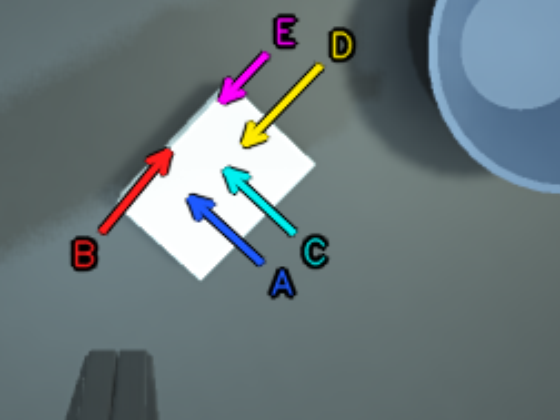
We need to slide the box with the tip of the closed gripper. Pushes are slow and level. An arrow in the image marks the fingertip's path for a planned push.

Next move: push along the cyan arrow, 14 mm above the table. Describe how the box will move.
It slides, and turns counterclockwise by about 30° (seen from above).
